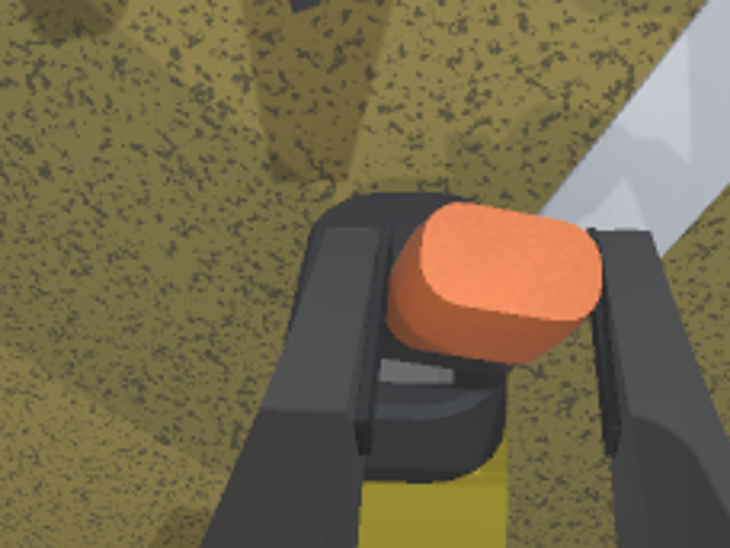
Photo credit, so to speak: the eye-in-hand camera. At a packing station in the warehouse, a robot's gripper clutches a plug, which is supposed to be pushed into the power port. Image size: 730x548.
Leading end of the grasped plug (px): (444, 338)
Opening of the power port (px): (393, 359)
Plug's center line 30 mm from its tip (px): (508, 267)
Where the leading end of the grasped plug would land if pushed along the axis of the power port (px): (445, 381)
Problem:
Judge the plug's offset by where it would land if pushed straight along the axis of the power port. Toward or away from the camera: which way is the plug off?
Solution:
Toward the camera
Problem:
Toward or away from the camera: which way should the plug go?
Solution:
Away from the camera
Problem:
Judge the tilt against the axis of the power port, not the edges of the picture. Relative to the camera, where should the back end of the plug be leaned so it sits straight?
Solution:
Away from the camera
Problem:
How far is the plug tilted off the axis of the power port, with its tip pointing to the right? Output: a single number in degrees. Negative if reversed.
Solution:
-13
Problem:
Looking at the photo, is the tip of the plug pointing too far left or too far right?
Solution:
It's pointing too far left.
